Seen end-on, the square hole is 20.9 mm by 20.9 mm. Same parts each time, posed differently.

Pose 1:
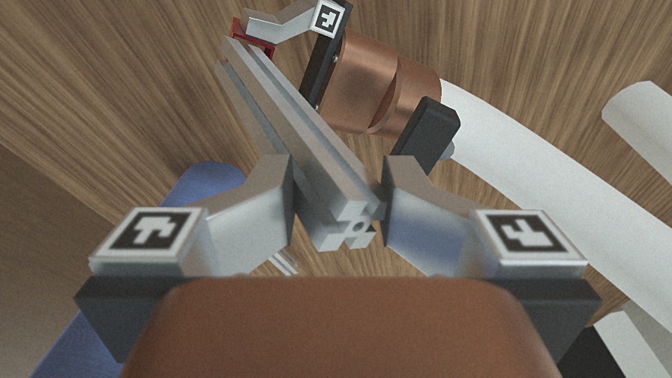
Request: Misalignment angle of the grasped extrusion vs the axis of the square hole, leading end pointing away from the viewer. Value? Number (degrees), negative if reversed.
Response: -4
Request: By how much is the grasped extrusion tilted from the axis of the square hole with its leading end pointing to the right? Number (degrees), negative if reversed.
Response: -15
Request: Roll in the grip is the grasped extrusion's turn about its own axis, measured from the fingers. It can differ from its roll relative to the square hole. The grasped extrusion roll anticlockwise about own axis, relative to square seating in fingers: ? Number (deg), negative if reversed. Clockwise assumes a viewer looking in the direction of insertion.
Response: -29
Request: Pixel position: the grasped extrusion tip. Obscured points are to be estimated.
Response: [236, 59]
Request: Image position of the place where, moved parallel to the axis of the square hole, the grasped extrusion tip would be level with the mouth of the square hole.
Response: [236, 56]

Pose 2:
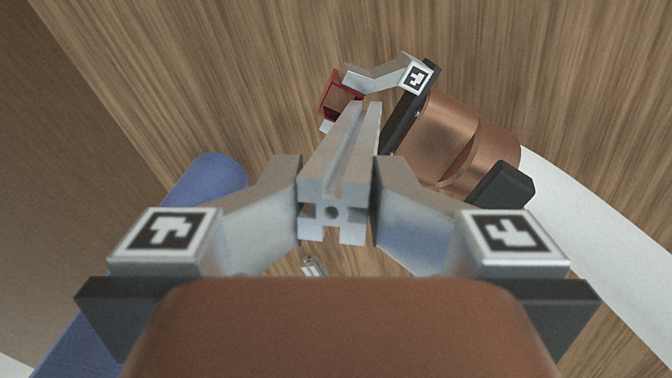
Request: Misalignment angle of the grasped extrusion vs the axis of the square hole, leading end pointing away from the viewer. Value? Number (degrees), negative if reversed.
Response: 7
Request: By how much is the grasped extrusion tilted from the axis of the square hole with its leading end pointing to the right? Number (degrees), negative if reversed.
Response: 6
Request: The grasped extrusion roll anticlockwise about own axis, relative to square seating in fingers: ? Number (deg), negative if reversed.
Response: -1
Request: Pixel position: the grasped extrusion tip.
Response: [365, 116]
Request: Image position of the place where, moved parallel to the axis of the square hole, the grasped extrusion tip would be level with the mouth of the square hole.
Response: [365, 114]

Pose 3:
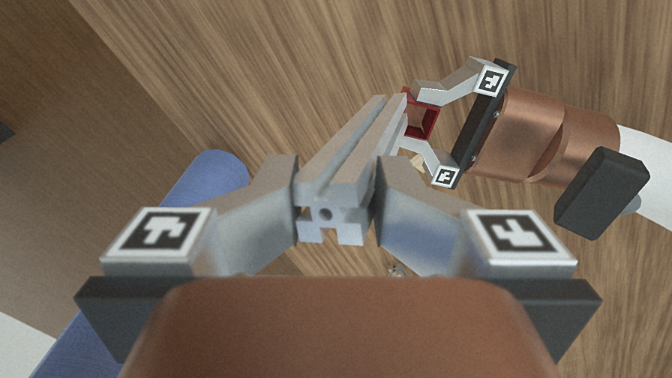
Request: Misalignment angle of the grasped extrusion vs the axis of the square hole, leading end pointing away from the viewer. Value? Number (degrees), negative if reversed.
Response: 6
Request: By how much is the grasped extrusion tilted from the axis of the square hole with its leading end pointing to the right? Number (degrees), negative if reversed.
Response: 8
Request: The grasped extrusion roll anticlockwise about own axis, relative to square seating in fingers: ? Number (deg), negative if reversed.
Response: 9
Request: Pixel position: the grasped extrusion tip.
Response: [391, 109]
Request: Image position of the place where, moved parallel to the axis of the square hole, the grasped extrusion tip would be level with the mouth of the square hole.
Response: [390, 103]

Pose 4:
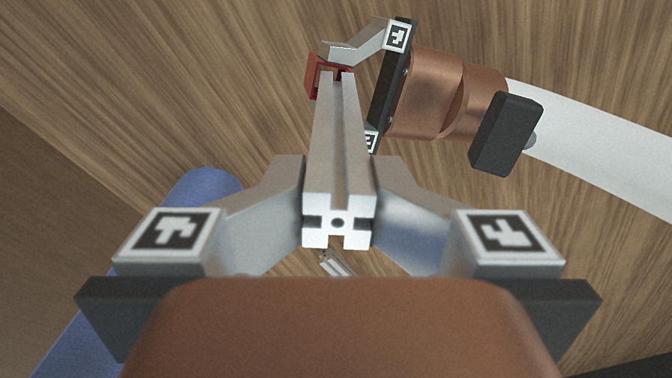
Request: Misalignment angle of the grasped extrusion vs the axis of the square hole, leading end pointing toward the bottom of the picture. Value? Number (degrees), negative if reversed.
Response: -3
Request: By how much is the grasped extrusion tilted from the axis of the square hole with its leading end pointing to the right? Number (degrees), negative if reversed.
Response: 11
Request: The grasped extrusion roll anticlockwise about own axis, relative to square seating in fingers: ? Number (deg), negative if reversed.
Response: -3
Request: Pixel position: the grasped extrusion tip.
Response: [336, 88]
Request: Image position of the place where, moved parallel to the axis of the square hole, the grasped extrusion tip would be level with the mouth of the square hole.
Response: [333, 85]

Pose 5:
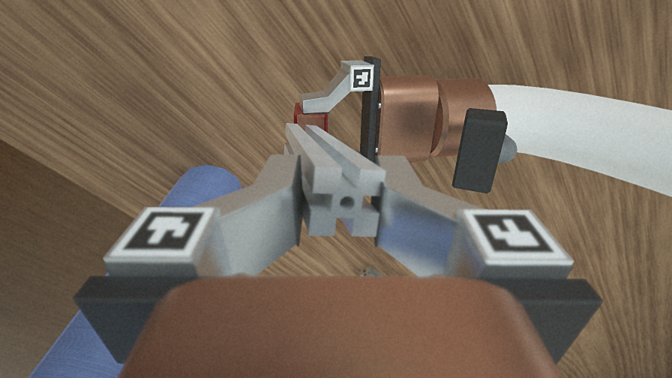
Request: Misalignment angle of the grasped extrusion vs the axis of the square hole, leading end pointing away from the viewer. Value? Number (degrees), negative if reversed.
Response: 11
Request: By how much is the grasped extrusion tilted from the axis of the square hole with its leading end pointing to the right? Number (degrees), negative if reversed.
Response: -7
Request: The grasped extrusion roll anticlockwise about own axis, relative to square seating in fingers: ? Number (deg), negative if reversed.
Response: -6
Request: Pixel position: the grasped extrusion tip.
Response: [300, 139]
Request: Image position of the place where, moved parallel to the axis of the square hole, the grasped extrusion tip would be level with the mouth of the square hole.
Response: [300, 130]

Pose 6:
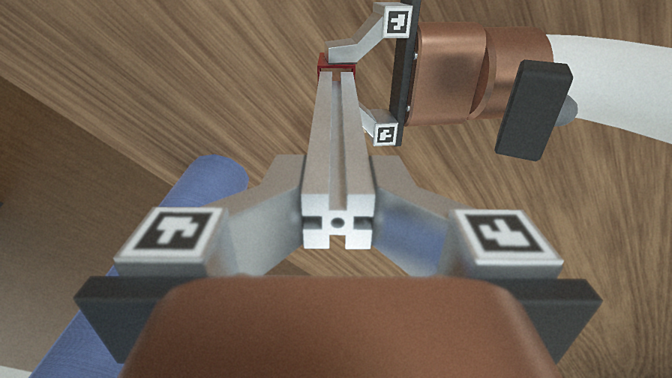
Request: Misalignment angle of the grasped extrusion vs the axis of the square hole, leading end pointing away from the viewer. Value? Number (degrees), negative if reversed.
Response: 0
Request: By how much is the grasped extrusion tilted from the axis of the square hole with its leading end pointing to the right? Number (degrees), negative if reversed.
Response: 0
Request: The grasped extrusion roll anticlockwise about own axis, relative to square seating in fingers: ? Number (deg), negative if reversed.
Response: 0
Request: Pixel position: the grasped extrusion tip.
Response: [336, 88]
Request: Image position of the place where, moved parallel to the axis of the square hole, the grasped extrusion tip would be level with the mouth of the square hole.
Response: [336, 85]

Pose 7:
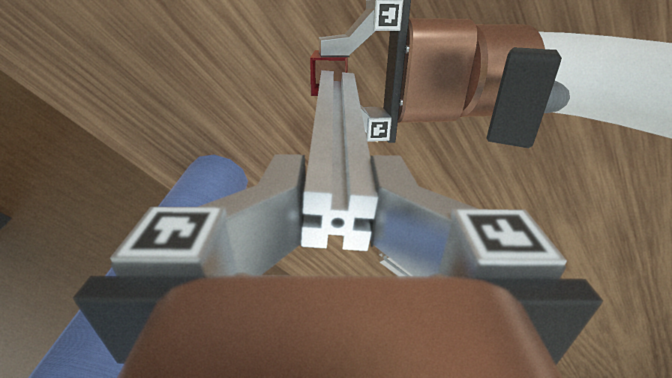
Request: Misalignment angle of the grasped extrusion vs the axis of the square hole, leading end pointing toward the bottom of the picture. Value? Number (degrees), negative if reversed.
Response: -4
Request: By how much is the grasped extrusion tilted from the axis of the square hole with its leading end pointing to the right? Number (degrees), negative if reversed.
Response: -1
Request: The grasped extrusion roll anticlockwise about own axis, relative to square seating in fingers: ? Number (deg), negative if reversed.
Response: -5
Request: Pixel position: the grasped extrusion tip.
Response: [336, 88]
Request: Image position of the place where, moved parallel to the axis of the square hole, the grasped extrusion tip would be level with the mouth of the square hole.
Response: [336, 84]

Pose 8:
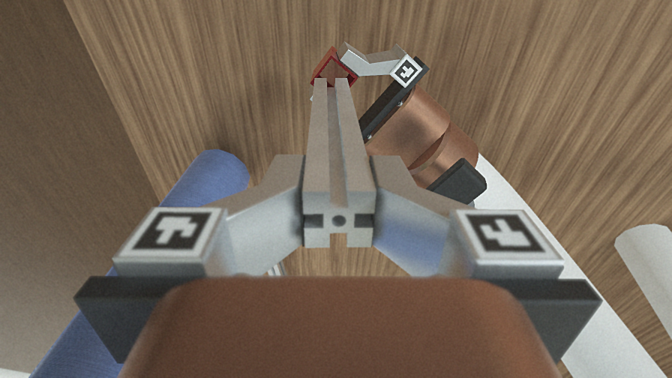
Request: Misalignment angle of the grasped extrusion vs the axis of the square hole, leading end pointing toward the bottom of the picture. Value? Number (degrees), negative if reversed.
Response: 1
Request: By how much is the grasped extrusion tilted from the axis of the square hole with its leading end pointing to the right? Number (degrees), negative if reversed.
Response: -2
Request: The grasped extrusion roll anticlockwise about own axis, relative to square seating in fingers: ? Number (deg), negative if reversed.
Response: 0
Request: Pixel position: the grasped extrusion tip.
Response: [330, 94]
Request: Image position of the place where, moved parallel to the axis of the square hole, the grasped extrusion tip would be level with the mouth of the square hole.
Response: [331, 83]
